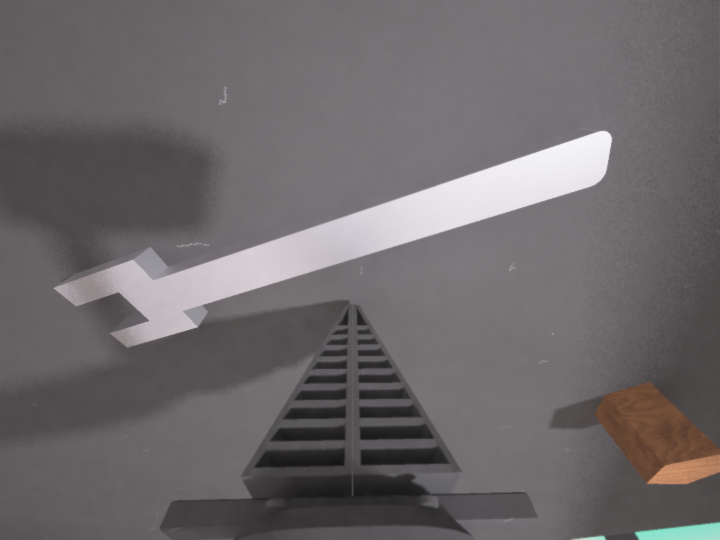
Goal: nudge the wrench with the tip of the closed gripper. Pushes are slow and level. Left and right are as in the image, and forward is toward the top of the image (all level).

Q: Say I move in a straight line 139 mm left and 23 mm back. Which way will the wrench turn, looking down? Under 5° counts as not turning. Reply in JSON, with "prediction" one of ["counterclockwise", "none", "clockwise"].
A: {"prediction": "none"}
